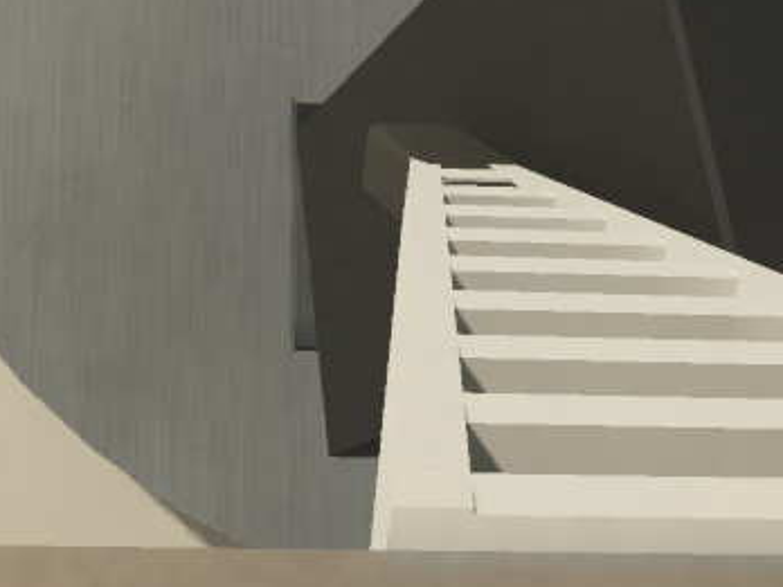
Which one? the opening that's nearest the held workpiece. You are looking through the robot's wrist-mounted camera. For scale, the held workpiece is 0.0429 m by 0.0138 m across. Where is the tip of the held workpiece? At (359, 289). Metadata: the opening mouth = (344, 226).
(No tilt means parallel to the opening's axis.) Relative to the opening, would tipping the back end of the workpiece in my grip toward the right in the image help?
No
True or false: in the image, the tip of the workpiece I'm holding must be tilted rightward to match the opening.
True
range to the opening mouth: 24.0 cm
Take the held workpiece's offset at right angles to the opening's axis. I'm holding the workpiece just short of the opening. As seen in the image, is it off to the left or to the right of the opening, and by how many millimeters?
To the left, 20 mm
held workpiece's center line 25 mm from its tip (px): (460, 222)
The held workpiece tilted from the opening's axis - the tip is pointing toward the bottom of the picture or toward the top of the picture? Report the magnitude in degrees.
17° down
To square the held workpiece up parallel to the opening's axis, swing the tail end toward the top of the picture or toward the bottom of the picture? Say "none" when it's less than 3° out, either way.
down
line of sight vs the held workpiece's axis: 32°
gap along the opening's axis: 72 mm
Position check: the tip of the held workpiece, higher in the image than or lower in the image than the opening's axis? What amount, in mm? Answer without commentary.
12 mm lower
